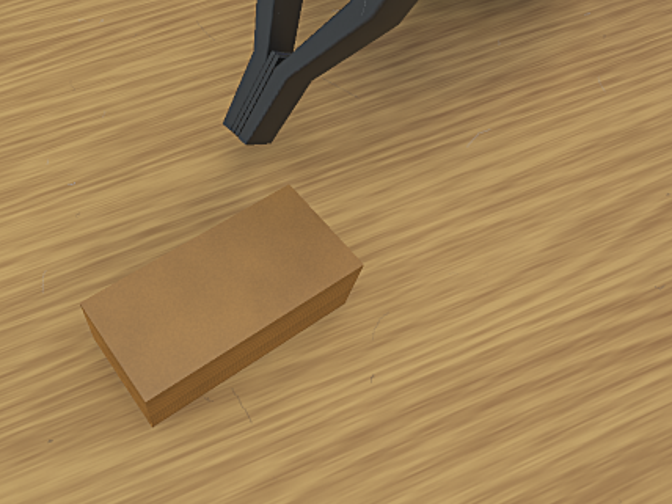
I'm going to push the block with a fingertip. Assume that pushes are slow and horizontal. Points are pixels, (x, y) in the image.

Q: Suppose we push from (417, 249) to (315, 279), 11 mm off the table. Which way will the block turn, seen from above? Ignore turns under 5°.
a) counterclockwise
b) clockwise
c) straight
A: c
